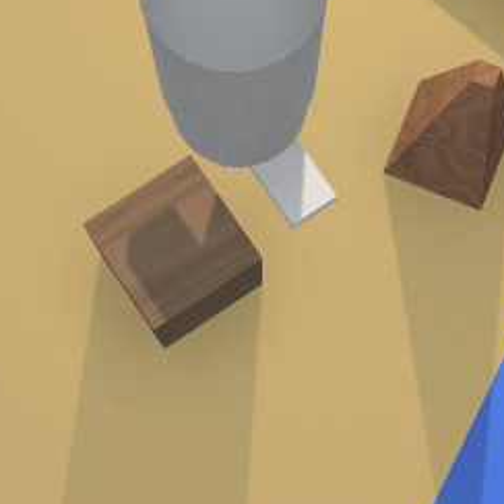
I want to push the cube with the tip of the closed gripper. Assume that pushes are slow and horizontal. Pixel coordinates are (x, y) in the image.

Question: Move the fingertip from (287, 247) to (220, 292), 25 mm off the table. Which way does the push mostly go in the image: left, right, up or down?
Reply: left

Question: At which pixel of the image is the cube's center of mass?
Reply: (177, 255)

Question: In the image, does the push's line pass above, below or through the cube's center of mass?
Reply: Below it

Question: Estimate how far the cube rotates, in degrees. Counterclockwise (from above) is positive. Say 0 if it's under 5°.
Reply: -26
